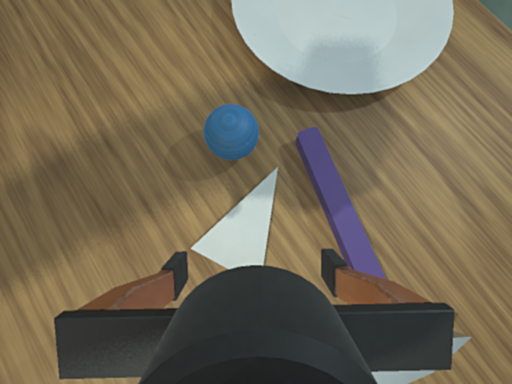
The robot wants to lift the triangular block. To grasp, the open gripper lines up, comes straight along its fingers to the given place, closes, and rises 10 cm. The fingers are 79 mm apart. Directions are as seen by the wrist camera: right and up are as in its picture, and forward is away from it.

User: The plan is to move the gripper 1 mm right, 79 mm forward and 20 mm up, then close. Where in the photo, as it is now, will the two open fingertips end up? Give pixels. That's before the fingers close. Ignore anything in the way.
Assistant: (211, 219) and (301, 217)

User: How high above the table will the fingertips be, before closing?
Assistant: 22 mm

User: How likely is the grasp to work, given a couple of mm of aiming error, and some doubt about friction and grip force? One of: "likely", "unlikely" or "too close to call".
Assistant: unlikely
